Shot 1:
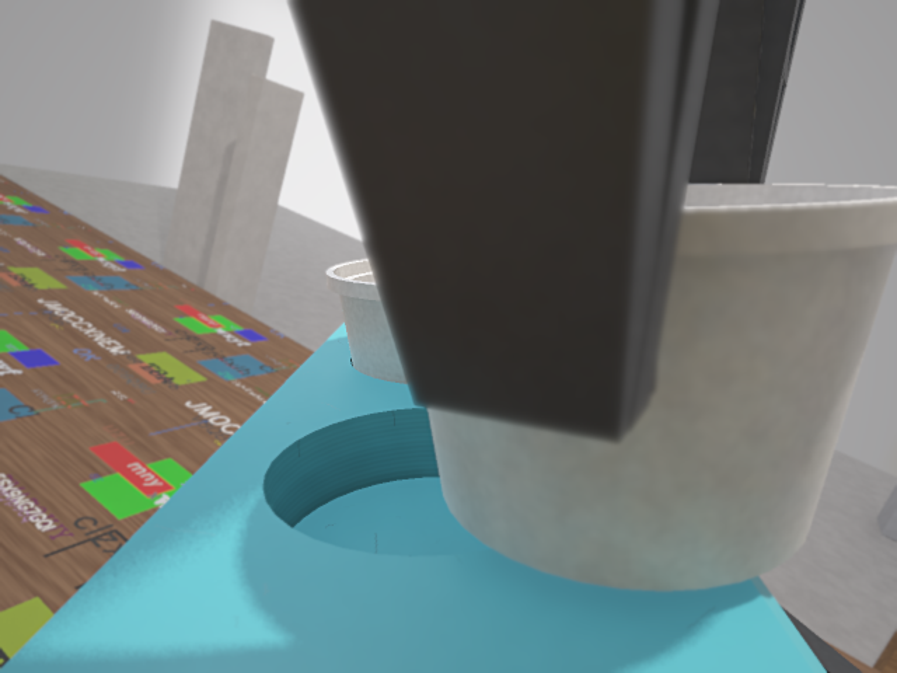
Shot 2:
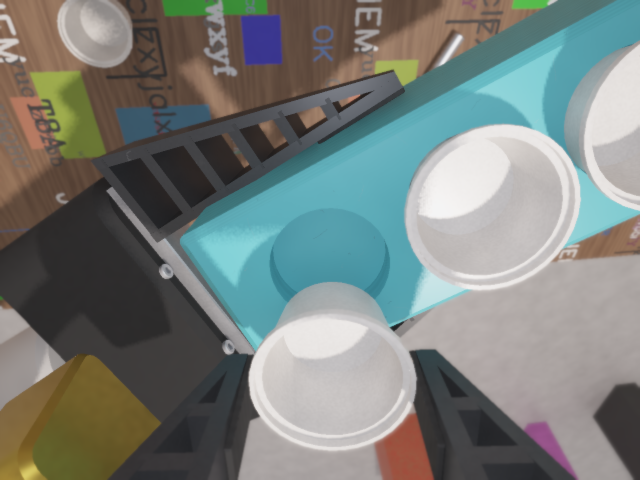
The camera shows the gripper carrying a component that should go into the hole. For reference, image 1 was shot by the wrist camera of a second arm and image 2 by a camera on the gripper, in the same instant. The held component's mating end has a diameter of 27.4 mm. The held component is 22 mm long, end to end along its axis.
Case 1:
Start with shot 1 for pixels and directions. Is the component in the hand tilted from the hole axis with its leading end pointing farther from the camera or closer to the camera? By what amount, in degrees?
farther, 1°

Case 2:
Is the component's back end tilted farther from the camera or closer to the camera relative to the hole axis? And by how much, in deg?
closer, 1°

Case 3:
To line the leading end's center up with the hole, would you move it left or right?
left

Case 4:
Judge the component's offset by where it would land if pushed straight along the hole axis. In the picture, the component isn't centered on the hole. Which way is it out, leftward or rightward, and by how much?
Rightward, 15.8 mm

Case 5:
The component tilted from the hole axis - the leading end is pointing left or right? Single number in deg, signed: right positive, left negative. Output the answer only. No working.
0

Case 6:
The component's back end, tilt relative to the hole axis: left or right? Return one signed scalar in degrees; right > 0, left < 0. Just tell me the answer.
0

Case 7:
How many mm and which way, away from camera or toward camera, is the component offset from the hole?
6.6 mm toward the camera.

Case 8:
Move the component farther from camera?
Yes
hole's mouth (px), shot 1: [429, 463]
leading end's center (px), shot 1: [613, 479]
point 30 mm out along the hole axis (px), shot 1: [420, 126]
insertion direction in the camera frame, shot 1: [0.02, 0.97, 0.24]
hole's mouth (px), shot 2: [329, 265]
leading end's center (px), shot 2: [332, 329]
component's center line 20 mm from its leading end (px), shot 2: [332, 379]
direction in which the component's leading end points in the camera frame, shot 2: [0.03, -0.36, 0.93]
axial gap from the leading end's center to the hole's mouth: 0.0022 m
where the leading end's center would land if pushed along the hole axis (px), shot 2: [332, 324]
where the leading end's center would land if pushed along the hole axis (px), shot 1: [612, 504]
